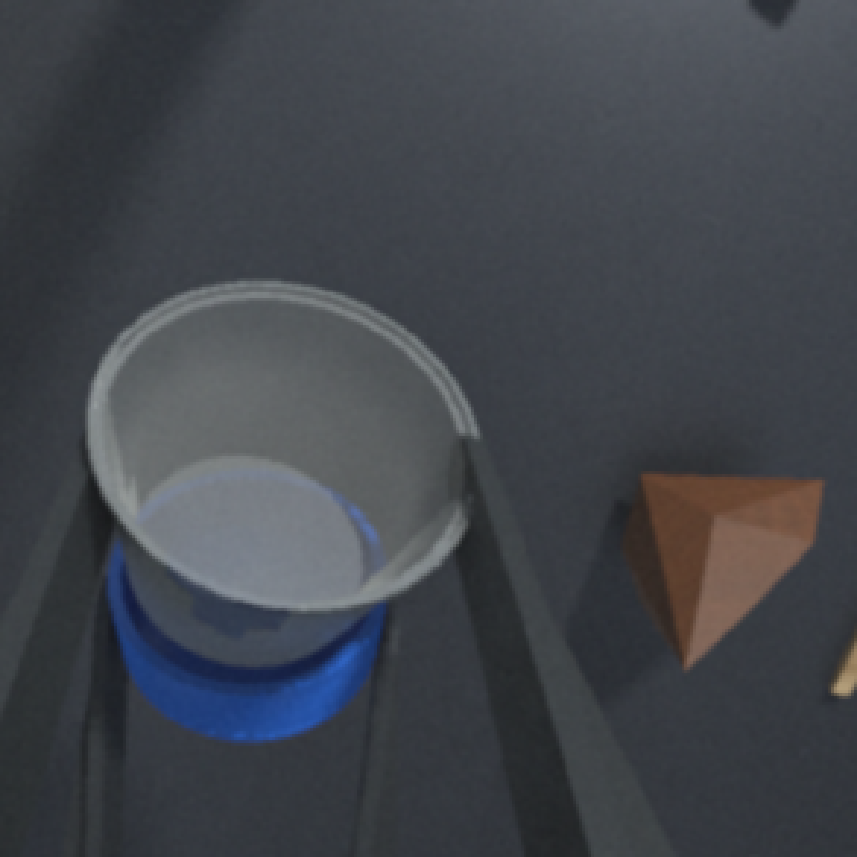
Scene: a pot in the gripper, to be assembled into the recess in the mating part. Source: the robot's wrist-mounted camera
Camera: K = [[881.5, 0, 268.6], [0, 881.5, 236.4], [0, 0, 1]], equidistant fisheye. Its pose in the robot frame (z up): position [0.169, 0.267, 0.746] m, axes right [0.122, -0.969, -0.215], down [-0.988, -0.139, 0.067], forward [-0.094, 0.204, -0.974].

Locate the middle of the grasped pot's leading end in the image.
(247, 554)
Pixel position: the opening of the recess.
(248, 572)
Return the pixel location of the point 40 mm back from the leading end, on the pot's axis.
(282, 450)
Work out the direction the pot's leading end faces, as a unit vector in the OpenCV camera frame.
[-0.17, 0.74, 0.66]
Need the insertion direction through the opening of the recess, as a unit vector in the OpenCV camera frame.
[0.00, 0.83, 0.56]
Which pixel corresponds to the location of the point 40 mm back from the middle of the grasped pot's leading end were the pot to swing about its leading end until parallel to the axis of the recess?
(244, 424)
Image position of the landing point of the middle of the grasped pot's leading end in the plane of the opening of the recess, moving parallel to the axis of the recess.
(247, 570)
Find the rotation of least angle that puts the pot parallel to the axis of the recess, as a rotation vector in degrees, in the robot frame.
[-6, 5, 10]
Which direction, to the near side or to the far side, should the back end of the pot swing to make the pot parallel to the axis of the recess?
Far side
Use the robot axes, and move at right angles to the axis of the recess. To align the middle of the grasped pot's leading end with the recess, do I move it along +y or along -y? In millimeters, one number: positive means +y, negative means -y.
-0.2
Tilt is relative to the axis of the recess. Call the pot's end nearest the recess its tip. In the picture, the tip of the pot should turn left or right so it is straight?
right
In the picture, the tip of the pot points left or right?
left
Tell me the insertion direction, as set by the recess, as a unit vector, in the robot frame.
[-0.87, 0.00, -0.49]
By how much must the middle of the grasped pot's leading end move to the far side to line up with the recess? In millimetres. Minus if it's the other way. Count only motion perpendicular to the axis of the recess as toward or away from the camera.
-0.5
